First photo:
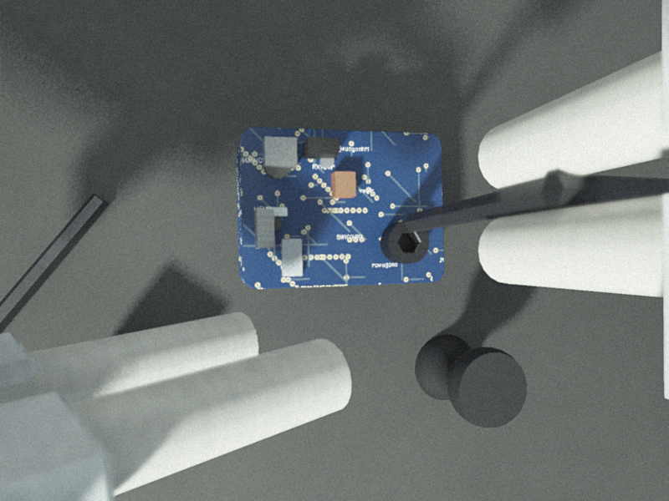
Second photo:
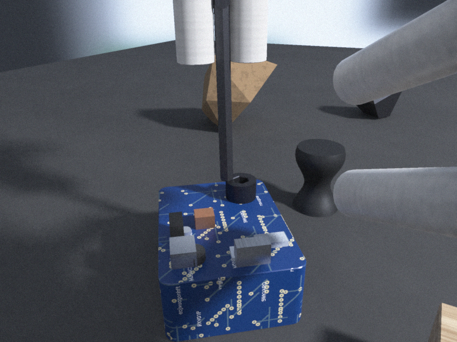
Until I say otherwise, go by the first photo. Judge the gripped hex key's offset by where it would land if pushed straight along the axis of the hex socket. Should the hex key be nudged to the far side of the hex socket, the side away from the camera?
No
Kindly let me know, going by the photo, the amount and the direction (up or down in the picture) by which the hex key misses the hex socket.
Up, 6 mm
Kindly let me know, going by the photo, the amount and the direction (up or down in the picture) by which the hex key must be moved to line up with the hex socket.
Down, 6 mm
